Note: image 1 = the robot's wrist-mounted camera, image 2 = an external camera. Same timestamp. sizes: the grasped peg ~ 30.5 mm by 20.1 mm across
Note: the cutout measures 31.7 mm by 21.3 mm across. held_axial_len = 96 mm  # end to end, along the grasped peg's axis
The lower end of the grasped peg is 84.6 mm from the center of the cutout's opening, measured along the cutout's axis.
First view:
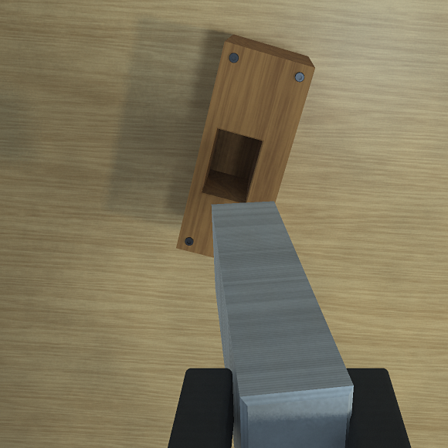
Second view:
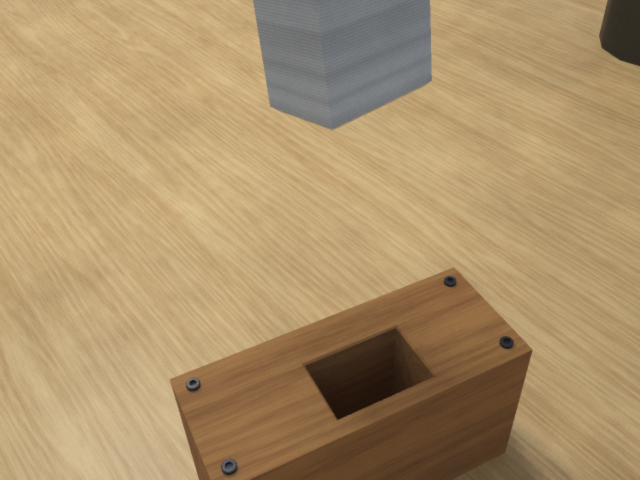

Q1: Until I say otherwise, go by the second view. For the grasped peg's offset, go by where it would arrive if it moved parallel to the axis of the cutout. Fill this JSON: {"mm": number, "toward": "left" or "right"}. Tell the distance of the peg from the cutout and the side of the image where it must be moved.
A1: {"mm": 4.8, "toward": "right"}
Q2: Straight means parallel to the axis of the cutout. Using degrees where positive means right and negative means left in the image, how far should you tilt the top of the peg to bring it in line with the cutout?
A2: 5°
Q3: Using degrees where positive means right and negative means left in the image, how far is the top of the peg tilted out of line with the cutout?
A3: -5°
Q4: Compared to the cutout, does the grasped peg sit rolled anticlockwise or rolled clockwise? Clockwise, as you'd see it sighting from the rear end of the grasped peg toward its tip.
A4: anticlockwise
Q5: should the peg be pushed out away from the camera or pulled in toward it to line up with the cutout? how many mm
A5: pulled in toward the camera, 9.1 mm
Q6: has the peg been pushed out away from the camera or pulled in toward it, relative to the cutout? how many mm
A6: pushed out away from the camera, 9.1 mm
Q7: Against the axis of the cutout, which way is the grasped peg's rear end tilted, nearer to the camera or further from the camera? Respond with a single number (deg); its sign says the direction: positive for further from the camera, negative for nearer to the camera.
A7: 7
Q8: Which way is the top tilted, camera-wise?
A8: Away from the camera.
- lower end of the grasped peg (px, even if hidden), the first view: (243, 244)
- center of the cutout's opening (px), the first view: (231, 167)
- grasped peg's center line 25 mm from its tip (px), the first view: (252, 280)
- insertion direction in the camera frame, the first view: [0.00, -0.38, 0.92]
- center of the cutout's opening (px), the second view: (368, 369)
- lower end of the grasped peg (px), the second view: (352, 98)
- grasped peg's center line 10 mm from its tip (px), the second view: (348, 54)
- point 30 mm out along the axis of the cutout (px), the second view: (370, 298)
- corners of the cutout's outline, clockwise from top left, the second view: (304, 364), (396, 326), (434, 375), (337, 418)
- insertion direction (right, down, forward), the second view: [0.03, 0.75, 0.66]
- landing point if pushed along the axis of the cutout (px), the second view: (352, 345)
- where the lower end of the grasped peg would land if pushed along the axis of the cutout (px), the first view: (252, 173)
